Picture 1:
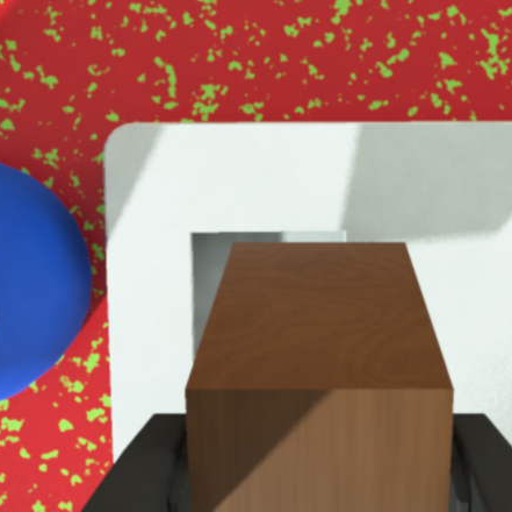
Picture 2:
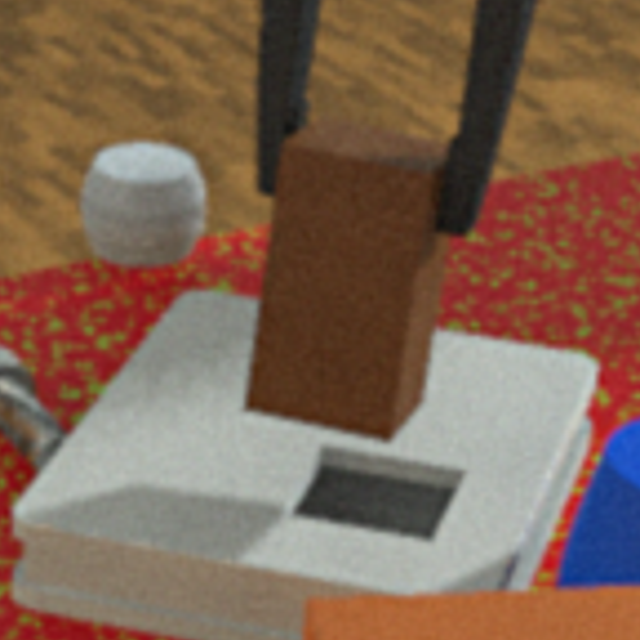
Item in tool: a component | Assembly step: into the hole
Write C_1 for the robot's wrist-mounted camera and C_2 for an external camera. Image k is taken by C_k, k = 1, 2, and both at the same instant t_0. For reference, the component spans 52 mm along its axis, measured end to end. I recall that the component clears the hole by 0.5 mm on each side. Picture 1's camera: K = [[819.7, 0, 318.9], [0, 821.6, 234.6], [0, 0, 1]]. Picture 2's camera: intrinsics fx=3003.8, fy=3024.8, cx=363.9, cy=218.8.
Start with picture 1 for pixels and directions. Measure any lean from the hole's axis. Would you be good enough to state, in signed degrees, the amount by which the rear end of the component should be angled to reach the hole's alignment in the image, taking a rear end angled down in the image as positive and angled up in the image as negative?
-10°

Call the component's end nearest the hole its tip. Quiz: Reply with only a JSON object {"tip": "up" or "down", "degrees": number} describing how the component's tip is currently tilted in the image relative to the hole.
{"tip": "up", "degrees": 10}

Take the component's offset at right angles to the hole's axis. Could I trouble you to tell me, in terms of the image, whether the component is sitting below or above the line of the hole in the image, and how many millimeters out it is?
Above, 1.1 mm

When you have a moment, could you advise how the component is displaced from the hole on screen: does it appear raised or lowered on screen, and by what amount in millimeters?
Raised, 1.1 mm

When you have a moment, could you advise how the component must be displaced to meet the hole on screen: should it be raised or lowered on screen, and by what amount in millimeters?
Lowered, 1.1 mm

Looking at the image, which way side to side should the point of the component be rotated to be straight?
Left

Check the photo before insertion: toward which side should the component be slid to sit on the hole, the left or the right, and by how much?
The left, 8.9 mm

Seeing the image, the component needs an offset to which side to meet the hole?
The left
